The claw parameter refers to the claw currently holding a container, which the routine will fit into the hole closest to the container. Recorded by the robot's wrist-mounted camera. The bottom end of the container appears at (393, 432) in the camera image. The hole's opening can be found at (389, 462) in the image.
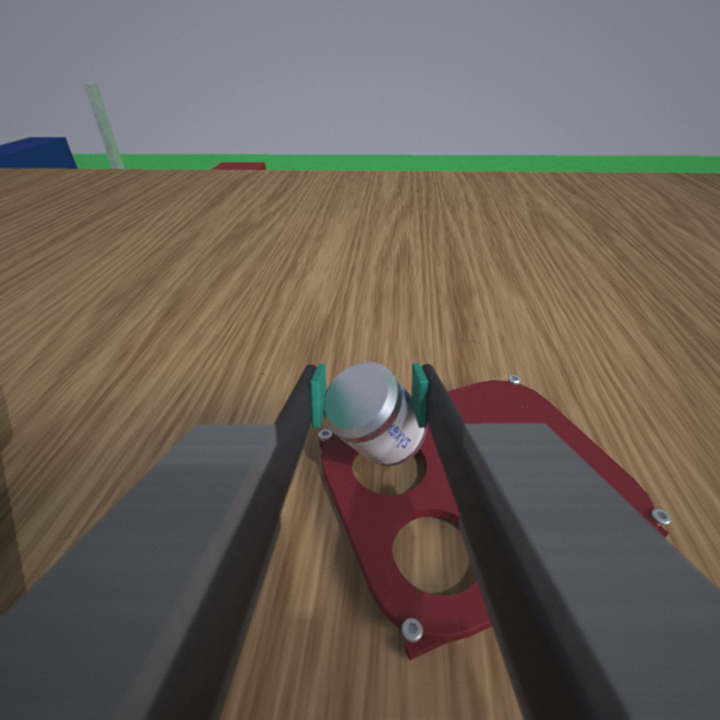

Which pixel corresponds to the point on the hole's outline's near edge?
(387, 494)

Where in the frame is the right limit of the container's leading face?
(422, 429)

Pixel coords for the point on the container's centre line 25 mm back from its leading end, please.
(361, 401)

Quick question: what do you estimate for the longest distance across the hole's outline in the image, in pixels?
75 px

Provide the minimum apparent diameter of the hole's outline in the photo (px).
59 px

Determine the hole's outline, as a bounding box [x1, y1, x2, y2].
[351, 435, 426, 494]

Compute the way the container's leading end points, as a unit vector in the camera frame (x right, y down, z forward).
[0.44, 0.50, 0.75]

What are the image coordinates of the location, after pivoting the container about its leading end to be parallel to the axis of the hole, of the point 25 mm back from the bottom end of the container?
(396, 375)

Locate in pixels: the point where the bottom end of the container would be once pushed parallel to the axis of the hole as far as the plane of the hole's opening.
(392, 455)

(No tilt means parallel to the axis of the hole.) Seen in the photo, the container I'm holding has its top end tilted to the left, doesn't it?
Yes

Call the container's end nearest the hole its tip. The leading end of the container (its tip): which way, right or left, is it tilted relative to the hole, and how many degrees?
Right, 24°

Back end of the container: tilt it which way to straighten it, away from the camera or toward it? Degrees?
Away from the camera, 21°

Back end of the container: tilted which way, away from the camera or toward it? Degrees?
Toward the camera, 21°

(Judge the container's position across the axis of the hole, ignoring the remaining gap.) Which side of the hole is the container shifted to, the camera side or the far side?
The far side, 3.6 mm.

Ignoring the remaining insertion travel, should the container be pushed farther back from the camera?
No.
